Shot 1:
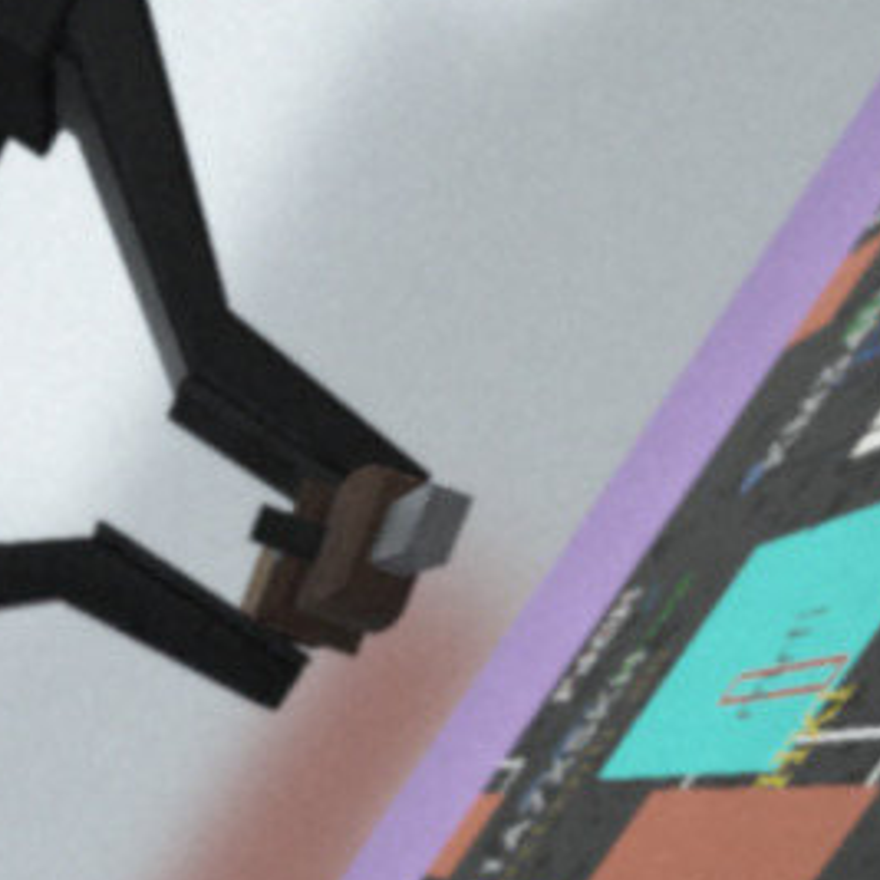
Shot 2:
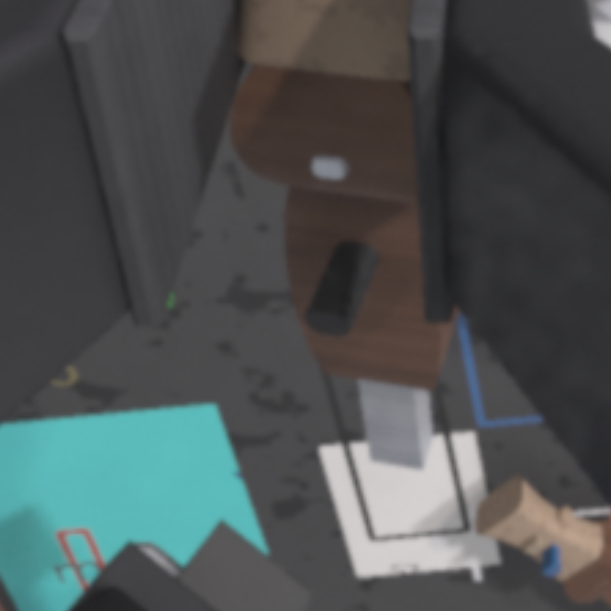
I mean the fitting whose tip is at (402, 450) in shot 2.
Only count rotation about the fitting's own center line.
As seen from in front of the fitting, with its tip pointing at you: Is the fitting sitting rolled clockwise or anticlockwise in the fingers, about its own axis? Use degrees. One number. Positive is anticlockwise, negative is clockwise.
13

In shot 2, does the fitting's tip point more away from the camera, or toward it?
Away

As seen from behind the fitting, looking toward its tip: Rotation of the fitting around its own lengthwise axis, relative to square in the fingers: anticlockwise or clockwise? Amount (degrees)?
Clockwise, 13°
